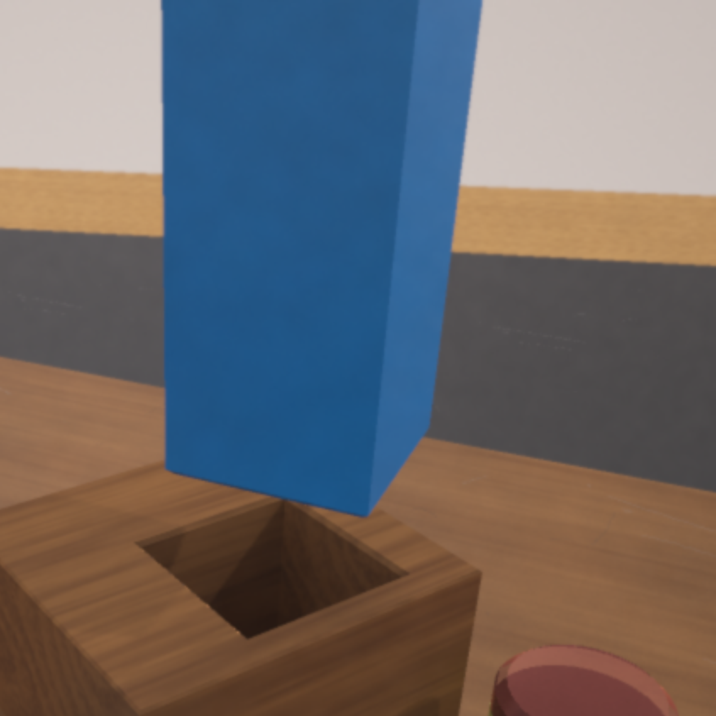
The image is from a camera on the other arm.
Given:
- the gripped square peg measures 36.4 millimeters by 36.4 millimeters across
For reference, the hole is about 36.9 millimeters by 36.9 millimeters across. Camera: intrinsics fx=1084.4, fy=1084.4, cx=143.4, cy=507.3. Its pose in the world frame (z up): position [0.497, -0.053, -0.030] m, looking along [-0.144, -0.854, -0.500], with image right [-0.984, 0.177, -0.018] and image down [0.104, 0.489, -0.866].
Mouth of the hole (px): [268, 557]
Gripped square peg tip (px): [301, 453]
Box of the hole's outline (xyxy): [140, 494, 403, 635]
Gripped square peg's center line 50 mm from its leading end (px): [318, 170]
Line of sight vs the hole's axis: 57.5 degrees
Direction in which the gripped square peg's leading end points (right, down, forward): [0.02, 0.87, 0.50]
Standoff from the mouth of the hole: 26.6 mm
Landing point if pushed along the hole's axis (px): [293, 576]

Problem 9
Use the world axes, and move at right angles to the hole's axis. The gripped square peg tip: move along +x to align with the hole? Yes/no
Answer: Yes

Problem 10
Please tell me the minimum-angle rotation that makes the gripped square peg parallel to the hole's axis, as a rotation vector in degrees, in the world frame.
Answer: [0, 0, 0]

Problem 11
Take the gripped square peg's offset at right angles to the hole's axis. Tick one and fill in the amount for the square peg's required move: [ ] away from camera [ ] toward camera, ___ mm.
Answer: Away from camera, 6.2 mm

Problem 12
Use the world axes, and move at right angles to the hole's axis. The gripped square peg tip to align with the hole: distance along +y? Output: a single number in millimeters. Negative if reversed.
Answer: -7.5

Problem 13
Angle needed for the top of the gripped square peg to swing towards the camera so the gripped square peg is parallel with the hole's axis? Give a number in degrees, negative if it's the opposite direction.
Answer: 0.0

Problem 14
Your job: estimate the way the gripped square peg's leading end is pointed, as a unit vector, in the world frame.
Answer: [0.00, 0.00, -1.00]

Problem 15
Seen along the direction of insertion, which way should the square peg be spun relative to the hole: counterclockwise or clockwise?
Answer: It should be spun clockwise.

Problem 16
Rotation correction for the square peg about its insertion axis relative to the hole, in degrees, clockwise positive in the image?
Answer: +30.7
